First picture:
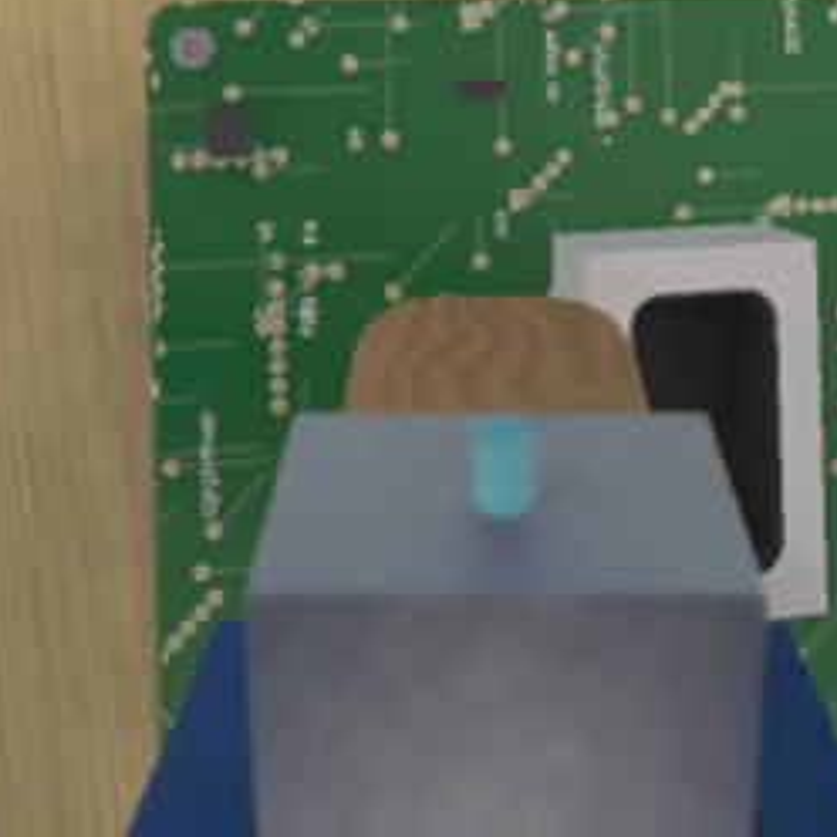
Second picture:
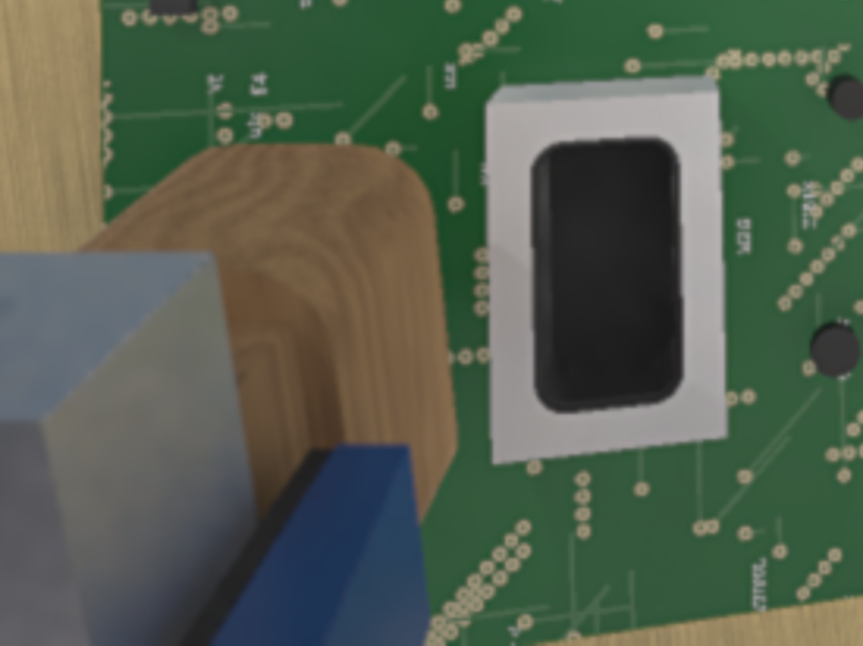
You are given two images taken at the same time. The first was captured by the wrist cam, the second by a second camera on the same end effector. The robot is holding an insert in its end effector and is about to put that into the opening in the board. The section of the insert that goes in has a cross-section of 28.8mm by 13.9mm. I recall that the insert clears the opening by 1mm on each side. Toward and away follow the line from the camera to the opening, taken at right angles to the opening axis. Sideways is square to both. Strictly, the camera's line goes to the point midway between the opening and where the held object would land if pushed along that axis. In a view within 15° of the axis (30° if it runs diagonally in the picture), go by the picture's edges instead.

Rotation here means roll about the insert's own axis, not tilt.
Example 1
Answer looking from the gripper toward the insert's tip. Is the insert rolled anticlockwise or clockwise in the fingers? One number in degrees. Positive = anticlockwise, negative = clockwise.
0
